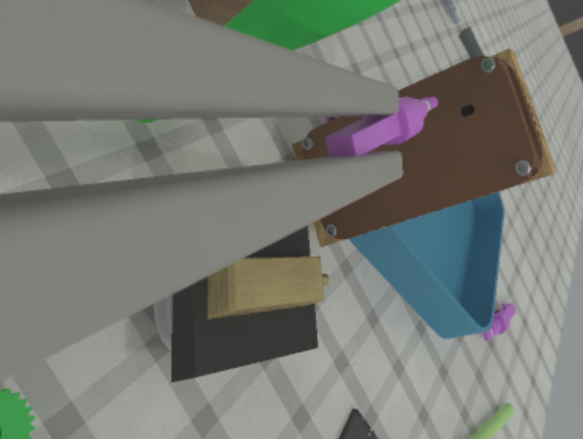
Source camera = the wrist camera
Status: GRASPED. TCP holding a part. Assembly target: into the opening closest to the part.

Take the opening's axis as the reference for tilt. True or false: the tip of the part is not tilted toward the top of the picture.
False

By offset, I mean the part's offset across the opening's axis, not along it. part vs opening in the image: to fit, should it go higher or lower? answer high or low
low

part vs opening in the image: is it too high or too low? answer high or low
high

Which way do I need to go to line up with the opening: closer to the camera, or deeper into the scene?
Closer to the camera.

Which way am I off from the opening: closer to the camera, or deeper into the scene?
Deeper into the scene.

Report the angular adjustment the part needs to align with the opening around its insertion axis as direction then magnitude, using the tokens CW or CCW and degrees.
CCW 16

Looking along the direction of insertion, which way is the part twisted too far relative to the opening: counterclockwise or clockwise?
clockwise

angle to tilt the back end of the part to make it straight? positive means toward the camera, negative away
-5°
